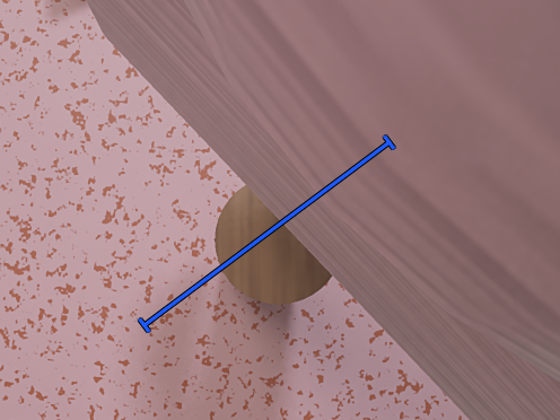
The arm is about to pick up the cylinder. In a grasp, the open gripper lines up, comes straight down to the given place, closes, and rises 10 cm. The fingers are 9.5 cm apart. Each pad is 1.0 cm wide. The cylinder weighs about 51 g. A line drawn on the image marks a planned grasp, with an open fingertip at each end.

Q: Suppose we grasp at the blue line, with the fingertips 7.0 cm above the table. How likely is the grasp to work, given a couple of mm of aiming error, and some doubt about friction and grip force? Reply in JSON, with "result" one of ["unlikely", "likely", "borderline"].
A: {"result": "likely"}
